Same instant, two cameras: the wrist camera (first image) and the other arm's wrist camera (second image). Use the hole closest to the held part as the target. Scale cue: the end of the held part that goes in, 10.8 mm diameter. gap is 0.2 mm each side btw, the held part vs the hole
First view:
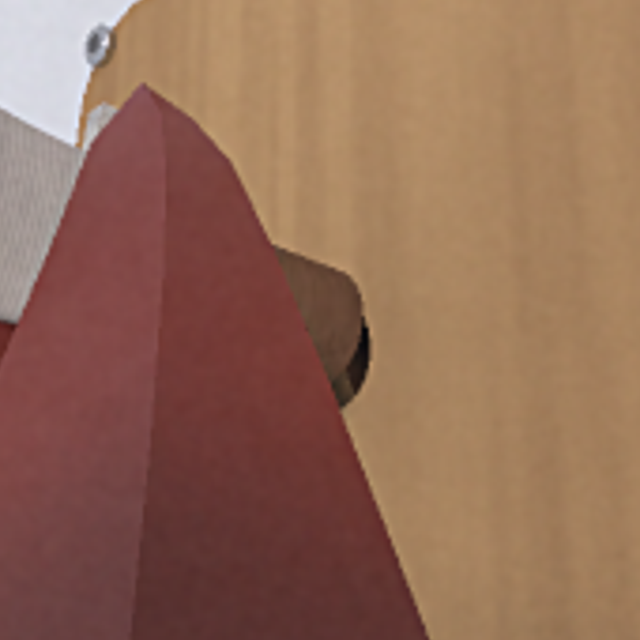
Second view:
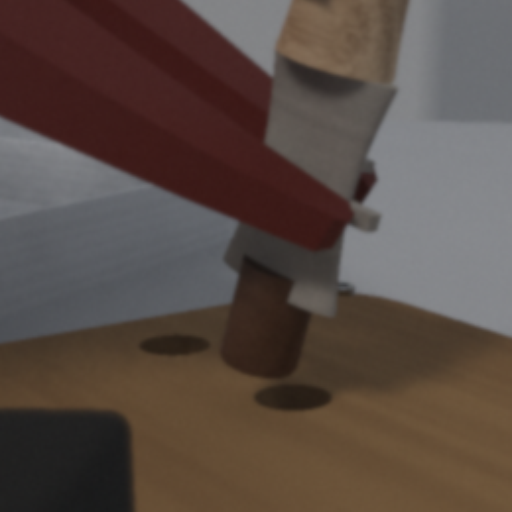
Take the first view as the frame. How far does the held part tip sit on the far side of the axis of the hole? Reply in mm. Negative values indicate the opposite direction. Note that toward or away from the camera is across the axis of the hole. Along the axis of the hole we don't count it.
-7.0

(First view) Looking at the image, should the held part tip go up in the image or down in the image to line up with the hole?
down

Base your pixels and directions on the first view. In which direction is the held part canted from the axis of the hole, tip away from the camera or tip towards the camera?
towards

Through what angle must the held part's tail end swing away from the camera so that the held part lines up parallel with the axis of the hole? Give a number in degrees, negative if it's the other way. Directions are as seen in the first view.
-7
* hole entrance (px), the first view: (330, 350)
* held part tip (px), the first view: (326, 330)
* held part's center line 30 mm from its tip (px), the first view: (36, 226)
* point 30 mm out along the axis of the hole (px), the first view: (69, 330)
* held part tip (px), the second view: (258, 361)
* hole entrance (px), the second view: (293, 397)
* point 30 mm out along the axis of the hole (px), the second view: (299, 193)
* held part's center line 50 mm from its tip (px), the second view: (349, 9)
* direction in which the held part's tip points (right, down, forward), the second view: [-0.29, 0.92, 0.26]
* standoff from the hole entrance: 7.2 mm
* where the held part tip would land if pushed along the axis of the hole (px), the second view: (256, 410)
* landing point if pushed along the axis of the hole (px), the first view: (381, 335)
